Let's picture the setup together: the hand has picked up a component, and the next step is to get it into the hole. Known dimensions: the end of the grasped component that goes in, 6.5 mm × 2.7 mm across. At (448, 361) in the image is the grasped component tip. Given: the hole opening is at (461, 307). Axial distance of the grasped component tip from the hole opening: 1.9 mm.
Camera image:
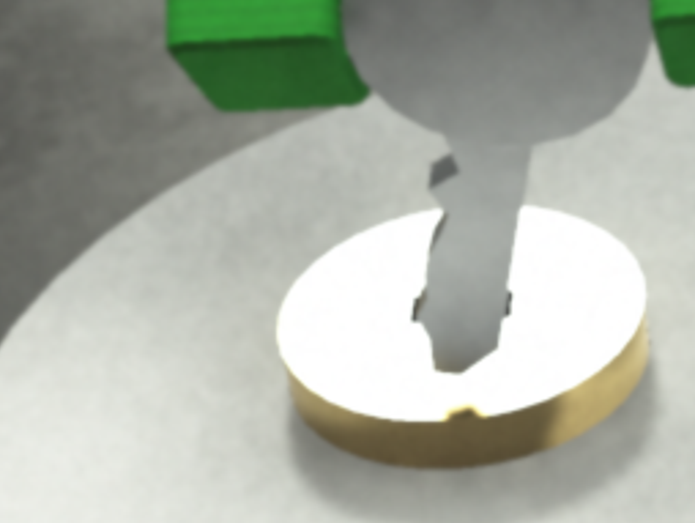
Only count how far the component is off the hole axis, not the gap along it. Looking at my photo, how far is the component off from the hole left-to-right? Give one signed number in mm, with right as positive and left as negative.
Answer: -1.5 mm

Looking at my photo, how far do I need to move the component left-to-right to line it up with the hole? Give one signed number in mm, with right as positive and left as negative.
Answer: +1.5 mm

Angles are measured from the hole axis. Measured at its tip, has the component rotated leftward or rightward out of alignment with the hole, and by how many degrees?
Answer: Leftward, 12°

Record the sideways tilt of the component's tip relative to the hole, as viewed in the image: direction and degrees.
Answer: Left, 12°

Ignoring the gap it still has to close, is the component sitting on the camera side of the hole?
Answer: Yes

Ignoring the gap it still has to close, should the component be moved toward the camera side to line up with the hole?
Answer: No

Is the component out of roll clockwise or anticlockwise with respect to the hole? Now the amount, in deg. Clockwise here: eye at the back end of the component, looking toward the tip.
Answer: 1 degree clockwise

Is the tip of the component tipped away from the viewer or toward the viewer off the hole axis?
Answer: away

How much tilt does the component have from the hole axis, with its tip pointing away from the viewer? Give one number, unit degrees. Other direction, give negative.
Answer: 9

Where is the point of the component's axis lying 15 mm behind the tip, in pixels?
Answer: (472, 194)

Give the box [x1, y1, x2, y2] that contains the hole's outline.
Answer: [408, 290, 514, 325]

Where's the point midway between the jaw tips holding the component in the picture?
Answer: (506, 66)

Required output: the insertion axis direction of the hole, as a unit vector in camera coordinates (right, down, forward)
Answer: [0.05, 0.80, 0.59]

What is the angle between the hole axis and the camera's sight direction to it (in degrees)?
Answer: 55

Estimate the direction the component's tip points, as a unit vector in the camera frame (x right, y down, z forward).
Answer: [-0.19, 0.72, 0.67]

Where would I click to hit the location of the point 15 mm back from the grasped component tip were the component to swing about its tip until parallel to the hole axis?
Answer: (418, 175)

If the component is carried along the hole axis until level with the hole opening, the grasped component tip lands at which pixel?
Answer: (452, 384)
